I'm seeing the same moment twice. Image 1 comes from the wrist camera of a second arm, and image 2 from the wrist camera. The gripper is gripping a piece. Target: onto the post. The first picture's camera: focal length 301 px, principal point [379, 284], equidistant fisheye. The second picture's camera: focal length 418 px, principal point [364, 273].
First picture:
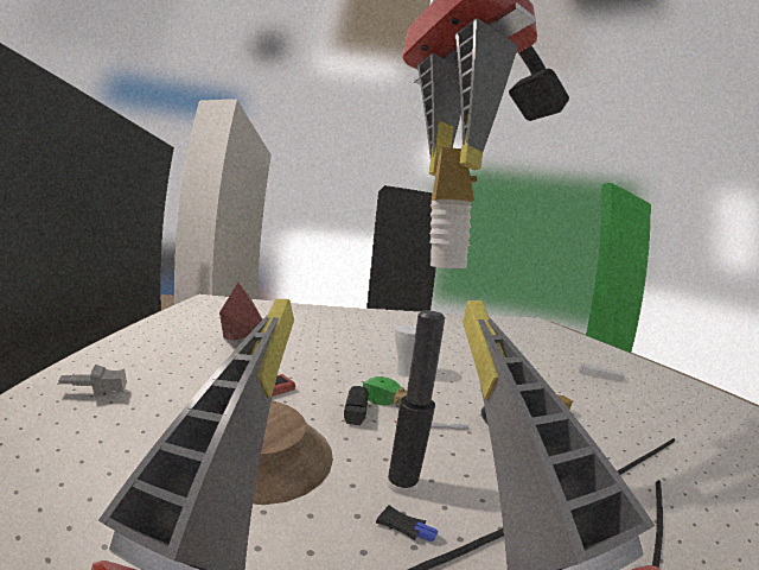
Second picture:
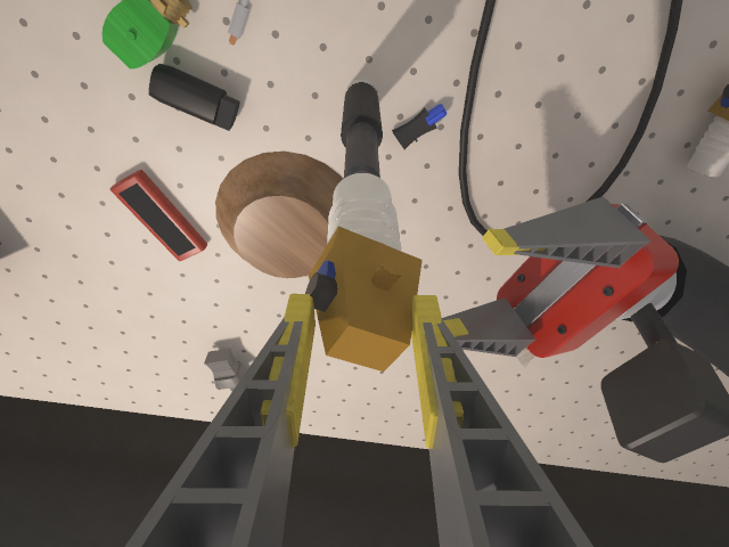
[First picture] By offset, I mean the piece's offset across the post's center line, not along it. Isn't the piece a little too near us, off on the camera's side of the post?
No

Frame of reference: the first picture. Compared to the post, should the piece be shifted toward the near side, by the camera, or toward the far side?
Toward the near side, 4 mm.
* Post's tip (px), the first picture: [431, 312]
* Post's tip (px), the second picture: [362, 184]
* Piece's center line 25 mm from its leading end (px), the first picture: [450, 219]
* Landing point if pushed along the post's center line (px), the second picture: [361, 167]

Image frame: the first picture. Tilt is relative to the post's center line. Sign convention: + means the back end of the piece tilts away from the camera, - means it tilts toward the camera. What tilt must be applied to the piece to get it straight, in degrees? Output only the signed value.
+4

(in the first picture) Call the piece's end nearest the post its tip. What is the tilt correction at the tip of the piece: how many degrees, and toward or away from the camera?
4° toward the camera
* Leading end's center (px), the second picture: [362, 198]
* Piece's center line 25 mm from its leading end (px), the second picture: [363, 246]
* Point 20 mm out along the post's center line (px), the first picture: [436, 275]
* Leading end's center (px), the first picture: [448, 266]
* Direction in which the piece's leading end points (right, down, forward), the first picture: [-0.03, 0.98, 0.17]
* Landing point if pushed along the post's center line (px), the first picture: [442, 312]

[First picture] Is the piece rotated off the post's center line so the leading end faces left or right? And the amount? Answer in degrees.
4° right

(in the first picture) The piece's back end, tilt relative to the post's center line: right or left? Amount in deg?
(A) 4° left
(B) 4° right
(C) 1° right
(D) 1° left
A
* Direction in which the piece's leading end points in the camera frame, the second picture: [-0.02, -0.68, 0.73]
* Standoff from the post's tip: 25 mm
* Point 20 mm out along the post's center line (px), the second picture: [362, 209]

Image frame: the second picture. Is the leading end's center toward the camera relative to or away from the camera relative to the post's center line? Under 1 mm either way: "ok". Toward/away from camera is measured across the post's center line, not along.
Toward

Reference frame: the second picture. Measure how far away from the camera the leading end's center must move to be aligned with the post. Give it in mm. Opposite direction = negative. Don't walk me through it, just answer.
7

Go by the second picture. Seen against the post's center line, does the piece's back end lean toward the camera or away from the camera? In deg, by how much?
5° away

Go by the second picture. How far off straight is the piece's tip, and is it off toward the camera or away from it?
5°, toward the camera
